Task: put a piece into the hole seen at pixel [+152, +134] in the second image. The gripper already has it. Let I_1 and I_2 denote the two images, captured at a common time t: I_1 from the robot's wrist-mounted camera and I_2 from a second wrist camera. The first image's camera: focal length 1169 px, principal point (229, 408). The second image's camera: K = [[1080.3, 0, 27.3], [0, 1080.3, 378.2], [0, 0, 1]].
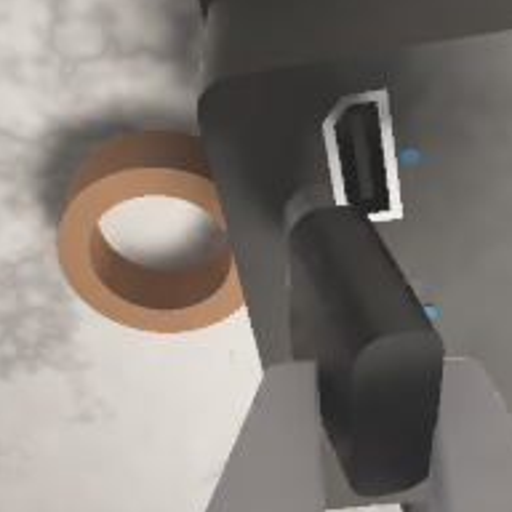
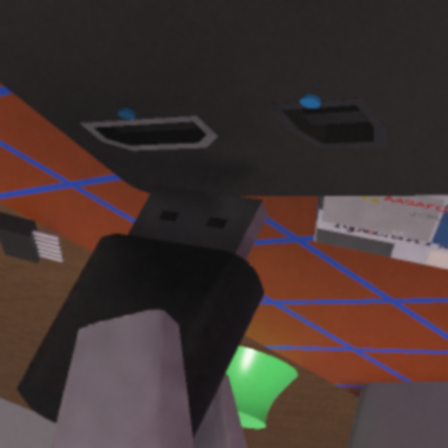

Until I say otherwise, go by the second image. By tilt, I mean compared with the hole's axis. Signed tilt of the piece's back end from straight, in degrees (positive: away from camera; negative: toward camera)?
-12.6°
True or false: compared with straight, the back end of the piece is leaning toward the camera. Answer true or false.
true
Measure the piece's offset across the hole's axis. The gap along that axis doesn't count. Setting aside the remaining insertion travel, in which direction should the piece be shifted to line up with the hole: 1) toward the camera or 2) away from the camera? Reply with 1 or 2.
1
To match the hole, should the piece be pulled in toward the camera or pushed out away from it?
Pulled in
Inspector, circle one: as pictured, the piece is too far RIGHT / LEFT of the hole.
Right
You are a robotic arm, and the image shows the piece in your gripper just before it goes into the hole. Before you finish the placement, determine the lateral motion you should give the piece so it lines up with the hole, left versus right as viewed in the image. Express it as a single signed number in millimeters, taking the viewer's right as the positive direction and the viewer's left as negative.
-9 mm
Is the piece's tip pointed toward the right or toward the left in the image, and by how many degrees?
Toward the right, 10.5°
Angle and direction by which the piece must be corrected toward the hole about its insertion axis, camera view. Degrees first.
9.4° counterclockwise
